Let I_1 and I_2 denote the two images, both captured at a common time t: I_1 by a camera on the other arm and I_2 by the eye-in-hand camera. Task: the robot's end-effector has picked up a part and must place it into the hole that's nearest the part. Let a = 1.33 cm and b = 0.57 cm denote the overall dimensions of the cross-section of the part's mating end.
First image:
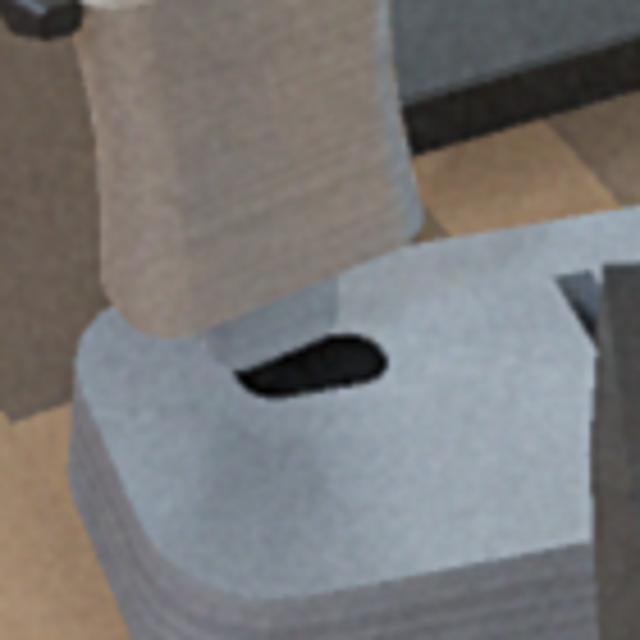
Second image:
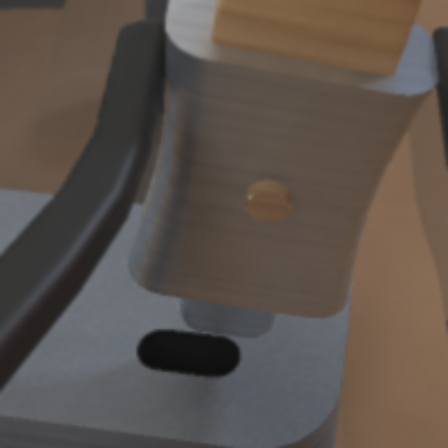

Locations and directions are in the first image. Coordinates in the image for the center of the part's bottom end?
(272, 335)

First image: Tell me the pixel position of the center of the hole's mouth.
(311, 365)

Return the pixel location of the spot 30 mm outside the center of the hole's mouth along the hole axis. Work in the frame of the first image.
(349, 110)

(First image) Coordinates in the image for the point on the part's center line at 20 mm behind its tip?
(253, 175)

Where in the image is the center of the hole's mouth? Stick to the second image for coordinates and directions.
(188, 352)

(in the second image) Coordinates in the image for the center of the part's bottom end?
(225, 319)

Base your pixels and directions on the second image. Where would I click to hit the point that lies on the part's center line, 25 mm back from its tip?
(260, 194)

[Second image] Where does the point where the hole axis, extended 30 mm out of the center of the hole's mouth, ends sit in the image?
(175, 202)

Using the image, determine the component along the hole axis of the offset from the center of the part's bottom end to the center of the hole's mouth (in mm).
6

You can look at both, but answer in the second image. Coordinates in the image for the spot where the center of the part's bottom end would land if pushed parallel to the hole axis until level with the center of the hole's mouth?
(226, 347)

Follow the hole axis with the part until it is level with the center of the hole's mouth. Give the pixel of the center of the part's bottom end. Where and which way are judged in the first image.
(265, 386)

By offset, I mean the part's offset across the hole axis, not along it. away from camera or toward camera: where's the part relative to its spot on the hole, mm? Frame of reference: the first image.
toward camera, 4 mm

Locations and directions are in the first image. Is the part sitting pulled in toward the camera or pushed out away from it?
Pulled in toward the camera, 4 mm.

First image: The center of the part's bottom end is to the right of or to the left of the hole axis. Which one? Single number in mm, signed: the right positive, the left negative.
-4

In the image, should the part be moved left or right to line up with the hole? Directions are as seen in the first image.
Right

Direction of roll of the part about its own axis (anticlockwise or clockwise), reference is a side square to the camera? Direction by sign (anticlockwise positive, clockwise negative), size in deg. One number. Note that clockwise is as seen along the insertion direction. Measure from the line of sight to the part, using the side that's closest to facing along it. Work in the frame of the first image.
21.2

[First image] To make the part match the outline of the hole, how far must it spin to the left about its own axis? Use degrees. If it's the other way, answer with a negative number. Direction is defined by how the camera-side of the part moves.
6.3

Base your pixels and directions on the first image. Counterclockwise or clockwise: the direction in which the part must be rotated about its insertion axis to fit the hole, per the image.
clockwise

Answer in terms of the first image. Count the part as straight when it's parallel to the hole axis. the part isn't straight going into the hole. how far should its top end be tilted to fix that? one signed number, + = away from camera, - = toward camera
+5.6°

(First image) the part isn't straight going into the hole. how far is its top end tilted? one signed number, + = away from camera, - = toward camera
-5.6°

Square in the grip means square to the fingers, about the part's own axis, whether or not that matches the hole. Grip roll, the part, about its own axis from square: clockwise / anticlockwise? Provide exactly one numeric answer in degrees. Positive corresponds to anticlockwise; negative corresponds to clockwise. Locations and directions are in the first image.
0.0

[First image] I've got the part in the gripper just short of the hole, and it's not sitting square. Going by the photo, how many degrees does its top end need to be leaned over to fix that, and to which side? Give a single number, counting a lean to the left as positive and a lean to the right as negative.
-9.7°

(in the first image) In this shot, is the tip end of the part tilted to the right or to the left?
It's tilted to the right.

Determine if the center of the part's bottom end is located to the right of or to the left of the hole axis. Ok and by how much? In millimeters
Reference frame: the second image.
5 mm right
